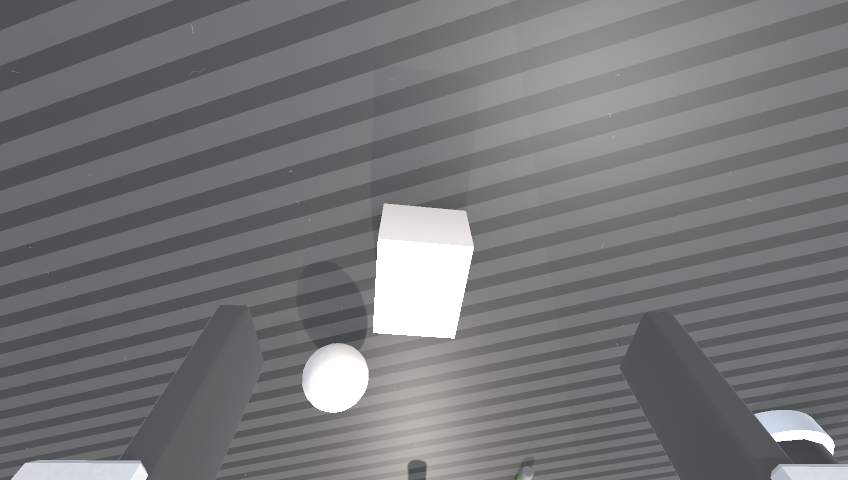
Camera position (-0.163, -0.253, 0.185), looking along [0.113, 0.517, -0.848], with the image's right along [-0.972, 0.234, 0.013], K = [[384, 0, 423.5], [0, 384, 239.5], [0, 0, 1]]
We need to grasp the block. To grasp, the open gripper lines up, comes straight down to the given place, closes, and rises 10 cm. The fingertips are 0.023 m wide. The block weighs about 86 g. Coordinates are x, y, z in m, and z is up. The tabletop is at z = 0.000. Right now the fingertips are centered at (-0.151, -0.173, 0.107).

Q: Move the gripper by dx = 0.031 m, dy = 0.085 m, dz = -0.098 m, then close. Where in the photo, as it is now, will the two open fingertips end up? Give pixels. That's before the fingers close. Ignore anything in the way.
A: (331, 320) and (499, 323)

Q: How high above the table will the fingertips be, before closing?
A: 0.009 m

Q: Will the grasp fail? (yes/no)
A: yes

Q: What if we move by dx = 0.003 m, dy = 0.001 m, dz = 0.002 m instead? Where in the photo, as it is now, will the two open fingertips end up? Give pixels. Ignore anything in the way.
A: (248, 344) and (620, 349)

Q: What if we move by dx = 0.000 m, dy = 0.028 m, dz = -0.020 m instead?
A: (314, 347) and (599, 351)
